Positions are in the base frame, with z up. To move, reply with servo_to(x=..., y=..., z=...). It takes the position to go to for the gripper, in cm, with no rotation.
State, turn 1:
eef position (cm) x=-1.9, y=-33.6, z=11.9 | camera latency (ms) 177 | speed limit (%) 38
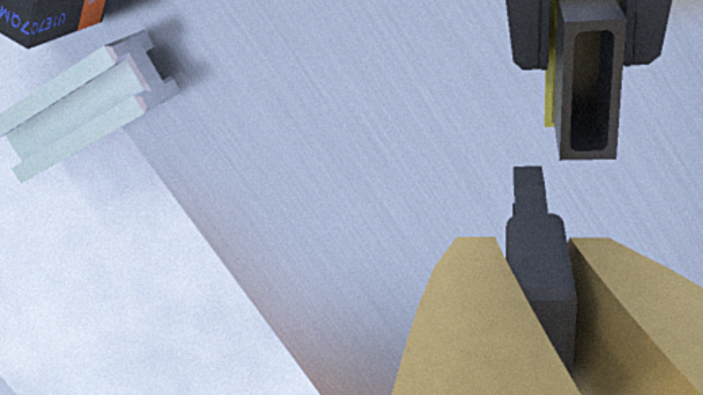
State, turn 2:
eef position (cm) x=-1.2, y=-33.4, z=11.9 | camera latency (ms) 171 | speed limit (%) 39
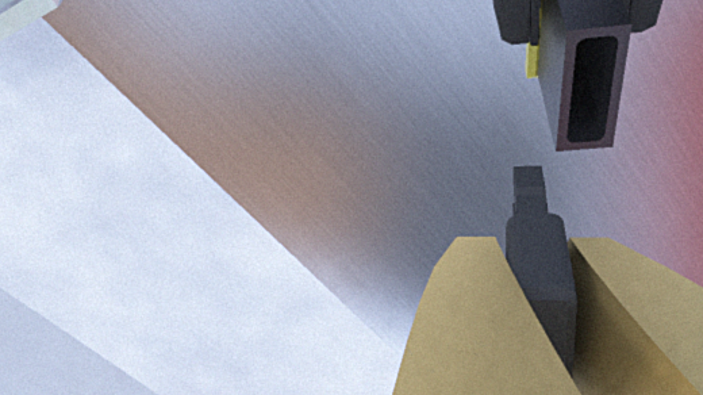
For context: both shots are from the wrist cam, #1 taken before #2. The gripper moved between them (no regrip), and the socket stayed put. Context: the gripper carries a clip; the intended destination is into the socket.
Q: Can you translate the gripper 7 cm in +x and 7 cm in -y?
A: servo_to(x=5.8, y=-40.4, z=11.9)
